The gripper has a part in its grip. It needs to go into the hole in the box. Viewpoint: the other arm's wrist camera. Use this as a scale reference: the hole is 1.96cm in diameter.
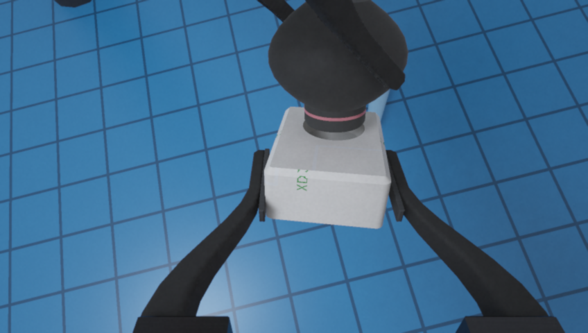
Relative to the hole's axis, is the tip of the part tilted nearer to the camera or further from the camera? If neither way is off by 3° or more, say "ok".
ok

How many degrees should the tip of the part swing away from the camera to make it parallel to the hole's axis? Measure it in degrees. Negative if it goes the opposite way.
2

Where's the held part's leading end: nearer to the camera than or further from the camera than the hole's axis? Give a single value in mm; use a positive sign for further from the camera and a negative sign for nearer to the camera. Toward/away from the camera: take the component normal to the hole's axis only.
-1

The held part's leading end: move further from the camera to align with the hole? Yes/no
yes

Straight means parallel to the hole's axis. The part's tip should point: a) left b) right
a

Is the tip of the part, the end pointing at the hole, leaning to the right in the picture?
Yes
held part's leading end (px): x=334, y=120
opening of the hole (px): x=333, y=125
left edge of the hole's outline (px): x=303, y=123
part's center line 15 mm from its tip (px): x=336, y=72
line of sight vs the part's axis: 67°
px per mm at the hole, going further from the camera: 1.4
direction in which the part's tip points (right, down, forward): [0.03, 0.86, 0.51]
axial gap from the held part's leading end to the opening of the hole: 2 mm
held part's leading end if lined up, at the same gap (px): x=334, y=118
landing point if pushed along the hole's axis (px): x=333, y=127
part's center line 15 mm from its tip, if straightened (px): x=338, y=72
